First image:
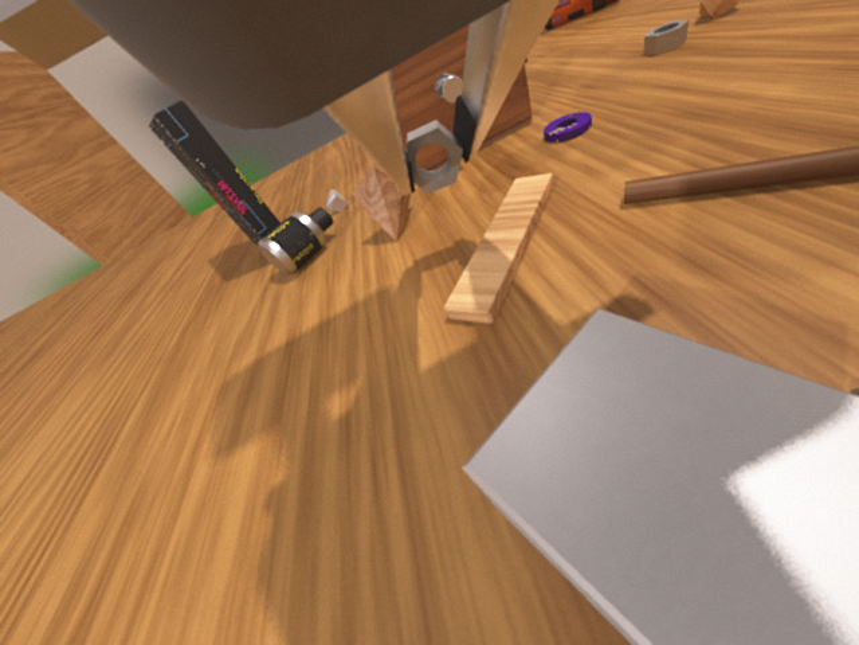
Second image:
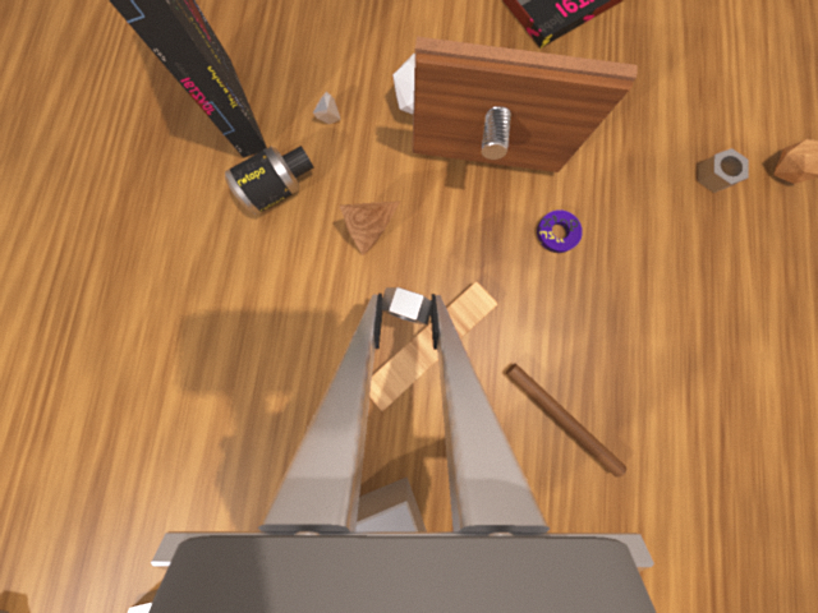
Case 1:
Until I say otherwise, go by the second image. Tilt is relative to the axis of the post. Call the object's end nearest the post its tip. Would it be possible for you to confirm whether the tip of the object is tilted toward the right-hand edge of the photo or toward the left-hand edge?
It is tilted toward the right-hand edge.

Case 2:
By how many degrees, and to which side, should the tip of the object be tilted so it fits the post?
10° to the left

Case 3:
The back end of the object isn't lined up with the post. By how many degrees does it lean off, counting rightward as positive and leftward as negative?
-10°

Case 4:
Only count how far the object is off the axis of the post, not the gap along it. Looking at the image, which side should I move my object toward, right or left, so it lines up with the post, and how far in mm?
Right, 28.9 mm

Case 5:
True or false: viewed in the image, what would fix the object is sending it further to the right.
True
